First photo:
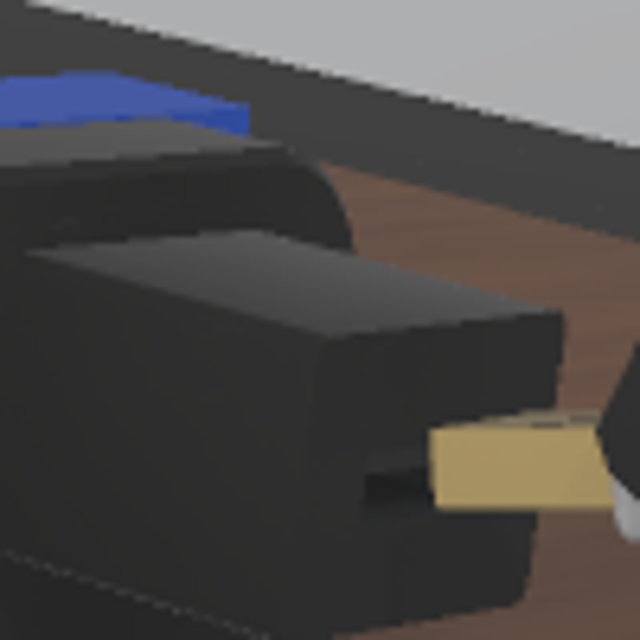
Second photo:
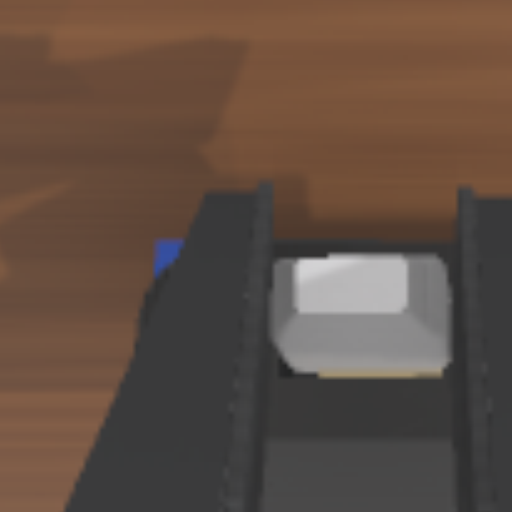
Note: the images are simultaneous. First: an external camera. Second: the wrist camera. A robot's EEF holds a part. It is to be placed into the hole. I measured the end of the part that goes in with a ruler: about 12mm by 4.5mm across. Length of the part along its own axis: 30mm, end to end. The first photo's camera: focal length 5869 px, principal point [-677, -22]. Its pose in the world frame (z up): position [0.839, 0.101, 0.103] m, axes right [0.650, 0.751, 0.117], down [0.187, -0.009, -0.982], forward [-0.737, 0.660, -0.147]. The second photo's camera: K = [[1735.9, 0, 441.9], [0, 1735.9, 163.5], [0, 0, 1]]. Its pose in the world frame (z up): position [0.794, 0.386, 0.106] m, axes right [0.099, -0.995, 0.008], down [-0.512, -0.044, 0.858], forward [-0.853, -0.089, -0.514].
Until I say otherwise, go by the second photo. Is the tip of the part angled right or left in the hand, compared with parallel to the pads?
Right
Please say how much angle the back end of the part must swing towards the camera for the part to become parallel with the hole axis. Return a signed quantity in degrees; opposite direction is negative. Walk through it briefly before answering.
Tip at [380, 354]
20 mm back along its center line: [362, 311]
If it were straight, that would be at [379, 260]
The difference has a component of 46.6 px closer to the camera
At about 10.12 px/mm, that's 46.6 / 10.12 = 4.6 mm
Its back end leans asin(4.6 / 20) = 13° that way, so its tip points farther from the camera
=> -13
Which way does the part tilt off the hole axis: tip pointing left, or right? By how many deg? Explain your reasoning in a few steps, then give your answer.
Tip at [380, 354]
20 mm back along its center line: [362, 311]
If it were straight, that would be at [379, 260]
The difference has a component of 19.2 px left
At about 11.34 px/mm, that's 19.2 / 11.34 = 1.7 mm
Its back end leans asin(1.7 / 20) = 5° that way, so its tip points right
=> Right, 5°
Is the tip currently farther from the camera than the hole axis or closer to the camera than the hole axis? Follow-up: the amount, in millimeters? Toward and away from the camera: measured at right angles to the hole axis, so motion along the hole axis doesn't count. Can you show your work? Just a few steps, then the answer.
The second photo: tip at [380, 354], hole at [339, 355]
The first photo: tip at [482, 459], hole at [426, 474]
Let g be the gap along the axis, d the offset away from the second photo's camera, and s the offset to the right in the second photo
s ≈ 4.1 mm
In the second photo it looks -0.3 mm out along the axis: 0.42 g + 0.91 d - 0.02 s = -0.3
In the first photo it looks 2.8 mm out along the axis: 0.85 g + 0.15 d - 0.5 s = 2.8
Solving: g = 6.3 mm, d = -3.1 mm
=> Closer, 3.1 mm
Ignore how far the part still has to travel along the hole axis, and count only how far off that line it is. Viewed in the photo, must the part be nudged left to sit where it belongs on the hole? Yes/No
Yes
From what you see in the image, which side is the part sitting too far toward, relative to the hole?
The right
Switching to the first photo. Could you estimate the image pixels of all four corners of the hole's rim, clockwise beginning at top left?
[371, 441], [492, 424], [479, 507], [359, 526]
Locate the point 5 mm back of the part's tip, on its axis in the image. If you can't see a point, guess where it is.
[559, 459]
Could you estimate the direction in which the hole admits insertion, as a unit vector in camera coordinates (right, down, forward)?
[-0.70, -0.19, 0.69]
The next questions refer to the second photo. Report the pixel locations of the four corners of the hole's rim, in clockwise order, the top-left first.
[278, 332], [401, 332], [401, 378], [276, 378]
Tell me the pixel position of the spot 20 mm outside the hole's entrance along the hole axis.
[333, 264]
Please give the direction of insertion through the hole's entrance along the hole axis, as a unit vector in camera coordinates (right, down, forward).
[-0.02, 0.51, 0.86]
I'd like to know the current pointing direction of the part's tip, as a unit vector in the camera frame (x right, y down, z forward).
[0.05, 0.30, 0.95]
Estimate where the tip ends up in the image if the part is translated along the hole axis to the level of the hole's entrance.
[381, 380]
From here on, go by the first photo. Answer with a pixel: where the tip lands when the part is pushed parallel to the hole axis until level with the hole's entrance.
[392, 433]
